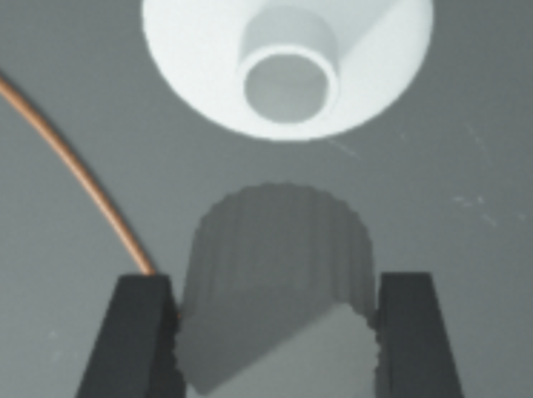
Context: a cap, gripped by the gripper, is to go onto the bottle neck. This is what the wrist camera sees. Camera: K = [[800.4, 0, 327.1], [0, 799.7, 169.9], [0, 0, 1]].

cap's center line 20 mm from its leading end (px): (277, 354)
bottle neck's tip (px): (286, 89)
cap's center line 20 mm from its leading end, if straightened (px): (279, 357)
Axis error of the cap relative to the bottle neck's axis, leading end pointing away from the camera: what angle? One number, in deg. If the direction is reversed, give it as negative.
2.3
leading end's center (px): (282, 251)
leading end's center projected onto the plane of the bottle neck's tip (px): (287, 93)
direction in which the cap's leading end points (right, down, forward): [-0.01, -0.61, 0.79]
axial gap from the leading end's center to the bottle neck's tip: 0.043 m
